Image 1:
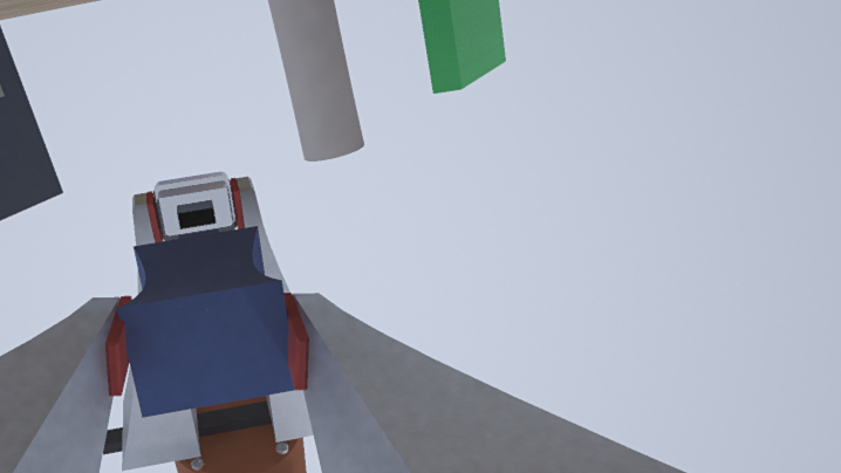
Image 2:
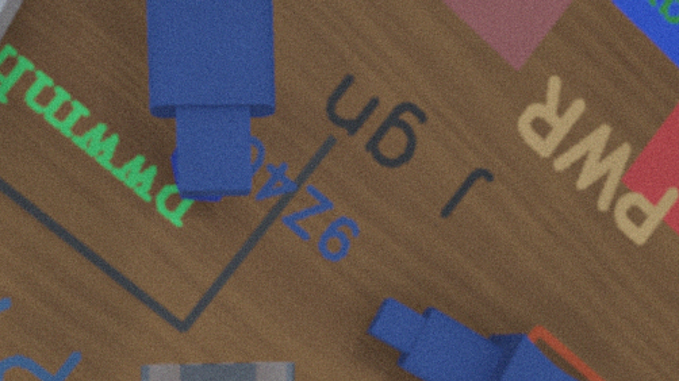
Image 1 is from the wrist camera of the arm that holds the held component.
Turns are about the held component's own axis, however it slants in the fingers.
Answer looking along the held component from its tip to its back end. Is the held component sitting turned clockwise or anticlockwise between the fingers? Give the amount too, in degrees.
8 degrees clockwise

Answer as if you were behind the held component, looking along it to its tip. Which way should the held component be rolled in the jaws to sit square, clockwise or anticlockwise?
clockwise

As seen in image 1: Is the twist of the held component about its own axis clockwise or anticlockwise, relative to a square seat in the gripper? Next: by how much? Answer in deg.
8 degrees anticlockwise

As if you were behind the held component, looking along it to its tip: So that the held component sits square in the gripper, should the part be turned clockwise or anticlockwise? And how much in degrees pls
8 degrees clockwise
